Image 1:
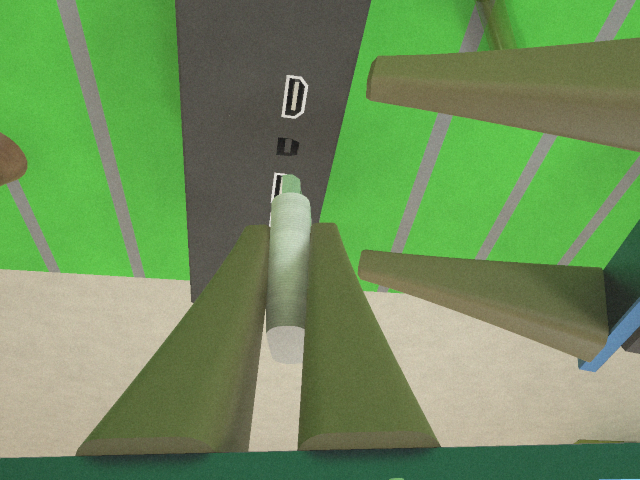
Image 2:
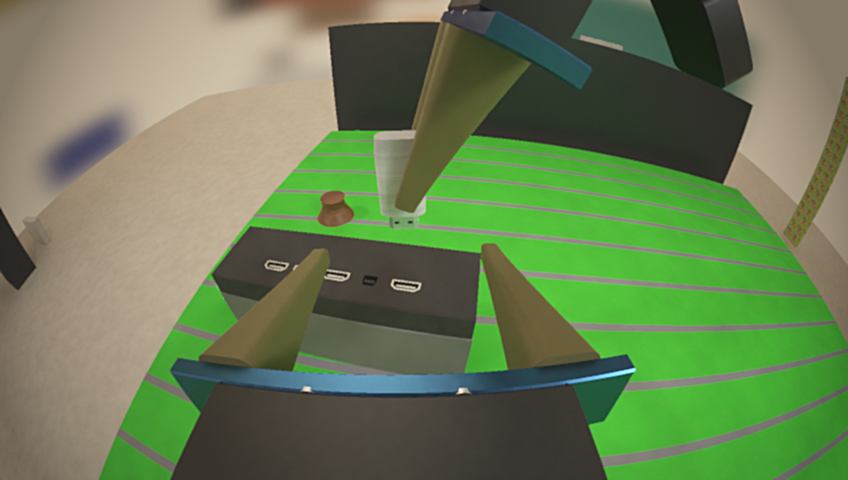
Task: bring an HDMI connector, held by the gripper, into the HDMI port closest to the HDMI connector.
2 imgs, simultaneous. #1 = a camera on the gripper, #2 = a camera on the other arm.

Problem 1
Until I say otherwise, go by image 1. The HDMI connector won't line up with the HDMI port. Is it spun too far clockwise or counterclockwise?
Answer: It's spun 11° too far counterclockwise.
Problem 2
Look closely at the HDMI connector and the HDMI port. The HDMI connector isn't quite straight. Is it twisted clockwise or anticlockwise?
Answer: anticlockwise
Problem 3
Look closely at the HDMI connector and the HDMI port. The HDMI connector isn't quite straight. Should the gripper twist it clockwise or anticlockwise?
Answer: clockwise
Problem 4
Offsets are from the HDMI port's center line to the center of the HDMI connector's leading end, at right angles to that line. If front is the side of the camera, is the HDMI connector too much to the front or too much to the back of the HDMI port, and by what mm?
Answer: Too much to the front, 0.6 mm.
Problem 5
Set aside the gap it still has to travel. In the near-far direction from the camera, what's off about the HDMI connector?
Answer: It's too near the camera.
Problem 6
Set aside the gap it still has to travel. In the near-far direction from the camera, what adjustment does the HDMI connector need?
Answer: Move it farther from the camera.
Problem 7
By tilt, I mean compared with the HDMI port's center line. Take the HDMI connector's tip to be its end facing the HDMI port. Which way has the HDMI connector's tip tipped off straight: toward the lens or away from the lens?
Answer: Toward the lens, by 2°.
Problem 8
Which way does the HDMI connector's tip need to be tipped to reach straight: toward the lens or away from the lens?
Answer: Away from the lens, by 2°.
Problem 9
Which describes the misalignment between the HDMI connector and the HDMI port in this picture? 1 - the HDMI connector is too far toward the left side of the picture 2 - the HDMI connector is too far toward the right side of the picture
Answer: 2
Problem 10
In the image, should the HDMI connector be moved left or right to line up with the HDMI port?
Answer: Left
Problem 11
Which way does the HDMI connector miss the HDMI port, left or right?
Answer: right
